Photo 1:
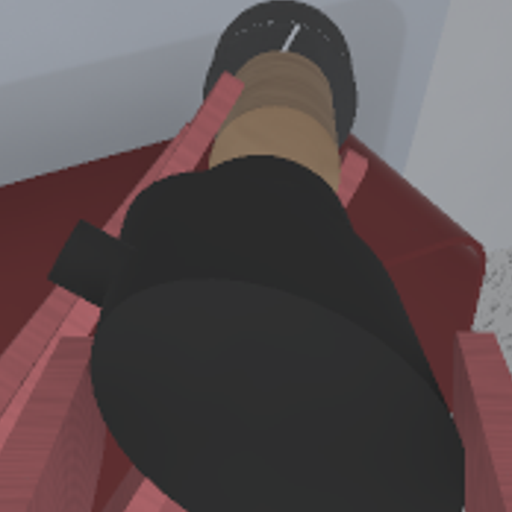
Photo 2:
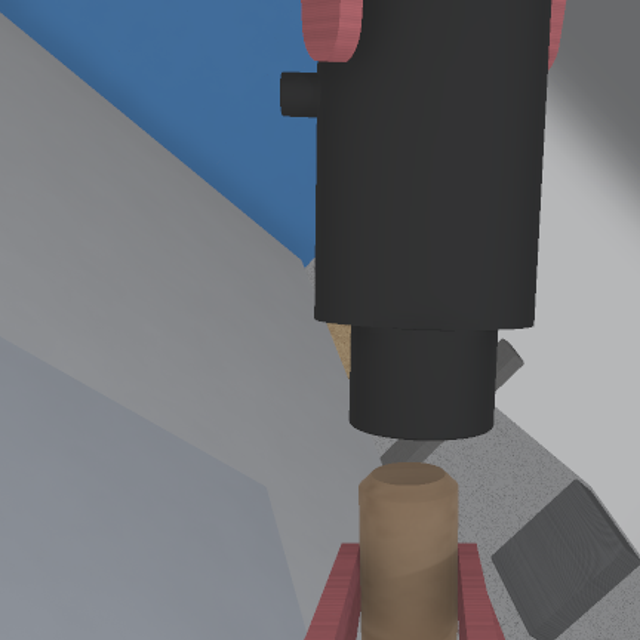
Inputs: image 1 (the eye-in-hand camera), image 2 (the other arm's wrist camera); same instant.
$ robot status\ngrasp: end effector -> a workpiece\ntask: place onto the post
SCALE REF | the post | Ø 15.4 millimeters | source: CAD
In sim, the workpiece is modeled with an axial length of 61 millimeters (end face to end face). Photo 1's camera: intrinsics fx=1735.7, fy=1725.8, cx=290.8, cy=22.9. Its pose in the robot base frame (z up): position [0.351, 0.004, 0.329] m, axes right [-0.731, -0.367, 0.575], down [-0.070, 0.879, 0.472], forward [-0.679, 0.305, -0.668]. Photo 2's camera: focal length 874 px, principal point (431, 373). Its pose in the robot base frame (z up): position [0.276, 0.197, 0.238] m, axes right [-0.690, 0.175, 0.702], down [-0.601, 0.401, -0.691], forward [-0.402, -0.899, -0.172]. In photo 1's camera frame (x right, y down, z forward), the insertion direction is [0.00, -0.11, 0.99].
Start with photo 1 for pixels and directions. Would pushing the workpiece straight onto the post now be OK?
No. Tilt the workpiece's tail end 3° left, pivoting on its leading end. Move the workpiece 1.6 mm right and 6.3 mm up in the image. Then guide it straight on.
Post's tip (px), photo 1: (274, 174)
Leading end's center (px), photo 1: (259, 246)
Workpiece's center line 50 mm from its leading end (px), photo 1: (275, 379)
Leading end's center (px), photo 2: (421, 423)
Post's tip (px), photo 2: (408, 473)
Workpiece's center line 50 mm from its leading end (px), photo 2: (433, 63)
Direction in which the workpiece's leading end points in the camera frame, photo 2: [-0.03, 0.99, 0.17]
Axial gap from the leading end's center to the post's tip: 9.6 mm
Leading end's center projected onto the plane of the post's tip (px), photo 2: (421, 486)
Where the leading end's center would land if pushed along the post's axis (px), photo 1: (260, 227)
